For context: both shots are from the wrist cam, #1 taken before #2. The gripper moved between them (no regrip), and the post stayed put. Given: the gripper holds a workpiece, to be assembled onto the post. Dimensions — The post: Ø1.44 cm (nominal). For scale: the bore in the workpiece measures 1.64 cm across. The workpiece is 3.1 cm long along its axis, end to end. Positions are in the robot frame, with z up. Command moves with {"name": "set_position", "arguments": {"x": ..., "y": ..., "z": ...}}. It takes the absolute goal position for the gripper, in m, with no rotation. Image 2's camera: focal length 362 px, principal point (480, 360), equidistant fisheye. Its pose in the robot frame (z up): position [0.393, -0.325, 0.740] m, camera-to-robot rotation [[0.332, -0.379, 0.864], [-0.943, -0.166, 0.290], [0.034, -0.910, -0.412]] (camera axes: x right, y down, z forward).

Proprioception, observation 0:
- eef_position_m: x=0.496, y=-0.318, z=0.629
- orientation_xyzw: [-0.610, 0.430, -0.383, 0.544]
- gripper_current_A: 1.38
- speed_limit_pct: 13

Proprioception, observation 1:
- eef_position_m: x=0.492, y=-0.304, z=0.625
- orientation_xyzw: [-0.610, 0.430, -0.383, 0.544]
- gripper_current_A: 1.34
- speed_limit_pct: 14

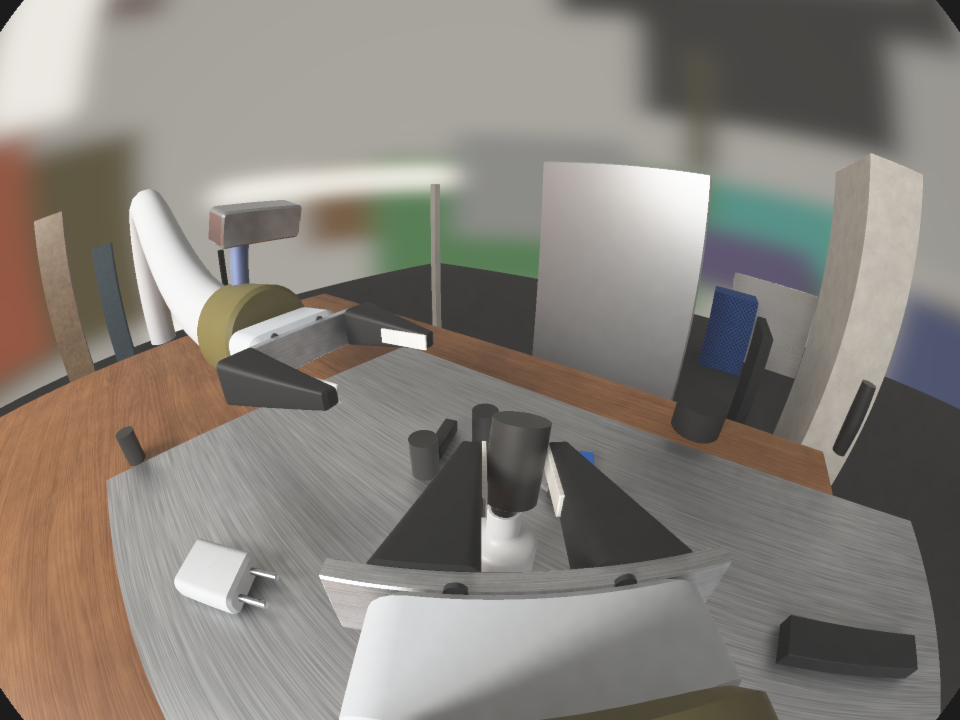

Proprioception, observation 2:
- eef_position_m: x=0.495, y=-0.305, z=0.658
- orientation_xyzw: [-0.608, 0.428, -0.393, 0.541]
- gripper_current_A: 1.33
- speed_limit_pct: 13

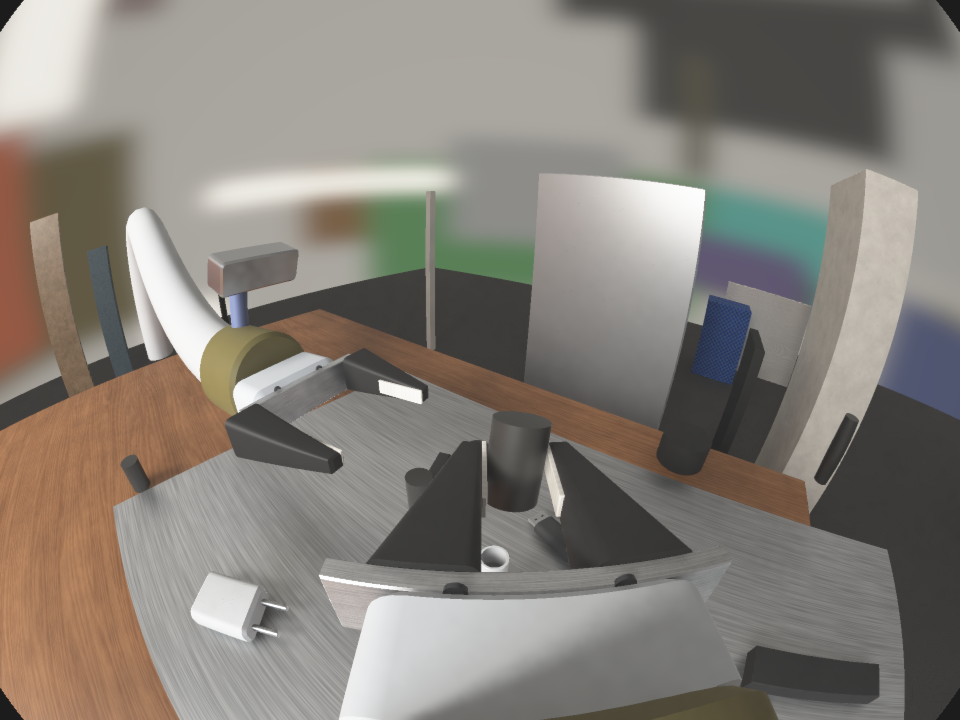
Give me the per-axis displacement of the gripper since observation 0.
x=-0.001, y=0.013, z=0.029
